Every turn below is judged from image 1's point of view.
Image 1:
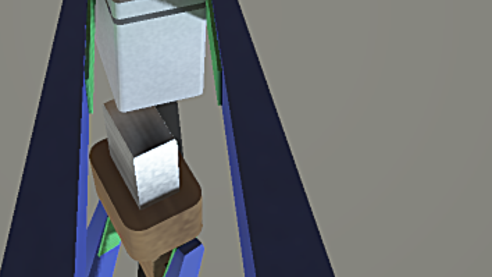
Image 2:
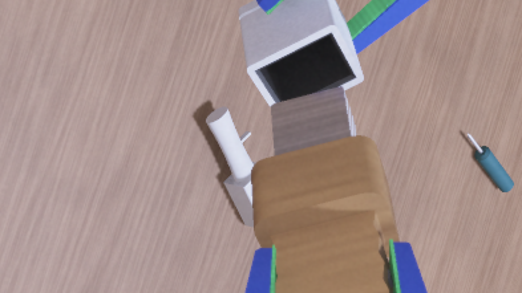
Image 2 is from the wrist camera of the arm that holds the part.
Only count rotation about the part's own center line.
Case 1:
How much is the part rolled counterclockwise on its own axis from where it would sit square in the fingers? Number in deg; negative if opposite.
-13
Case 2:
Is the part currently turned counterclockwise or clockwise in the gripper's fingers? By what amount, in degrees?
Clockwise, 13°
